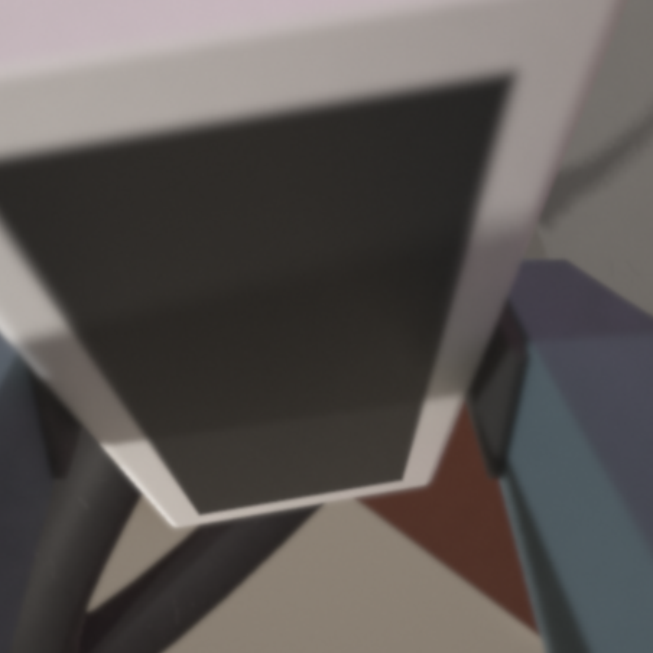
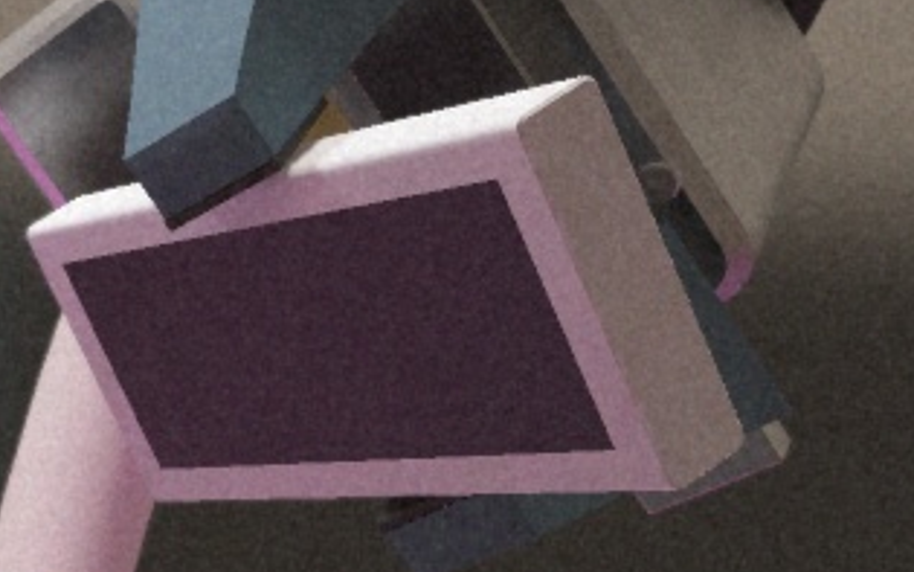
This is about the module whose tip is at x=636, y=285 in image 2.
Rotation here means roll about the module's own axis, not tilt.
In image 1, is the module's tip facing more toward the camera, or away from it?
Away
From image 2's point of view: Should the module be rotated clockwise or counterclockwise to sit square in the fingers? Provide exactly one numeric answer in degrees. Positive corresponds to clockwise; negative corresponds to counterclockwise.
-9
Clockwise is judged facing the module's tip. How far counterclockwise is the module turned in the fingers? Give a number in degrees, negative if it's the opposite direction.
-9
